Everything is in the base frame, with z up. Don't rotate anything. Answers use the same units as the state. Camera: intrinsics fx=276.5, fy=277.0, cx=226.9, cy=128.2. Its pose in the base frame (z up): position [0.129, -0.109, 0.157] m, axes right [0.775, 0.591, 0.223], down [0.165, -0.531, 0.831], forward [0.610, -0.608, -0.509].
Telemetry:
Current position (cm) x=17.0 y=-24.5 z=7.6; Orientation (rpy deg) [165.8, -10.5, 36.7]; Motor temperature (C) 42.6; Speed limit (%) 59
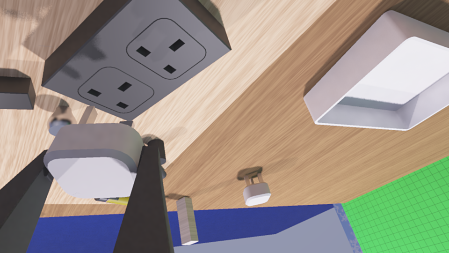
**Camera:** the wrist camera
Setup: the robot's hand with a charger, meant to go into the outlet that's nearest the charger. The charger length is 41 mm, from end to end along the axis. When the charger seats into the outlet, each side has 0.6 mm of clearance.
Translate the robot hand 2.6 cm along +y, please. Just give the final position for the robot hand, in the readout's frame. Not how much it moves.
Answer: x=17.0 y=-21.9 z=7.6
